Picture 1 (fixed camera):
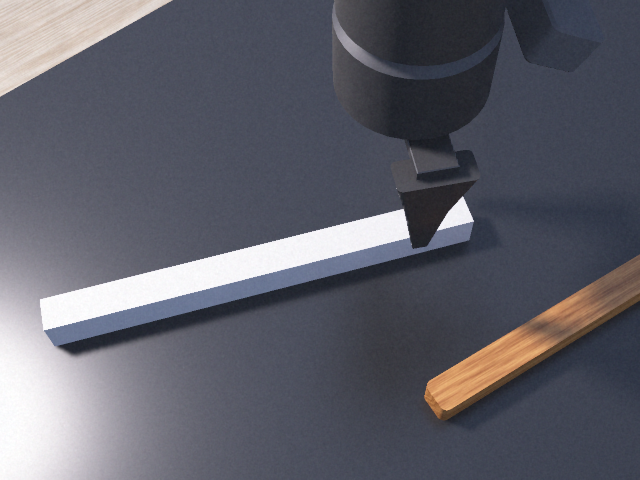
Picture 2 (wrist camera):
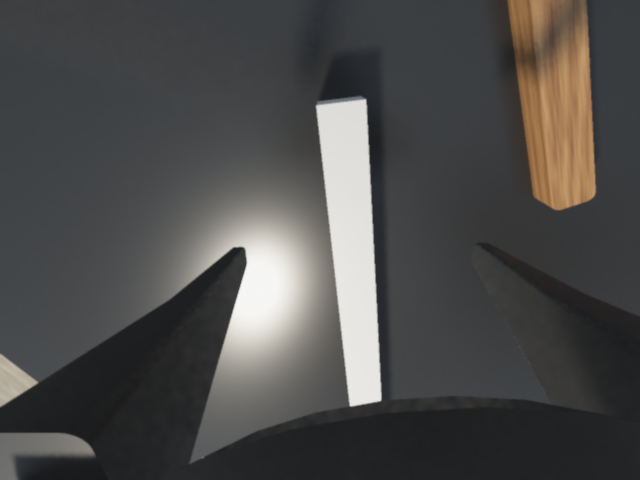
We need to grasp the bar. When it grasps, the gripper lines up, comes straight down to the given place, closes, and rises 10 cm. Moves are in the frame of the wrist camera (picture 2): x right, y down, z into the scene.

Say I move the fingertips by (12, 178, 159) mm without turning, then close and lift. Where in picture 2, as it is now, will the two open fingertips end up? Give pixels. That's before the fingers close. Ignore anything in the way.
(302, 460) and (399, 460)

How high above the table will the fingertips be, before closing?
7 mm

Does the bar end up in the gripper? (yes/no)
no
